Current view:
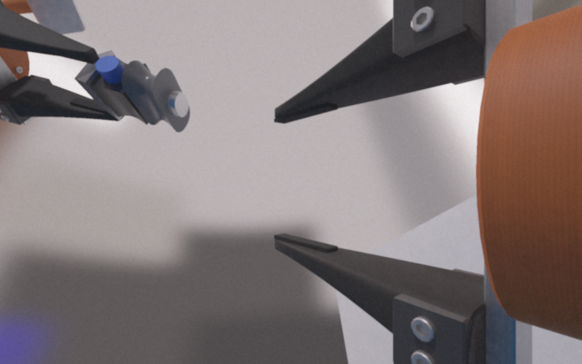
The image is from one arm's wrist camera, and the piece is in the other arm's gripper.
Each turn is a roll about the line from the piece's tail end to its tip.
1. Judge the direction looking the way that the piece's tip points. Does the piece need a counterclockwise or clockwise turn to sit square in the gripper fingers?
counterclockwise
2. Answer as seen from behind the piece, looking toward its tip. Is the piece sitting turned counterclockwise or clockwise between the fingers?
clockwise
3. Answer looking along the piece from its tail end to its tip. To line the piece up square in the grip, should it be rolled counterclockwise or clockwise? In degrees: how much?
counterclockwise, 17 degrees
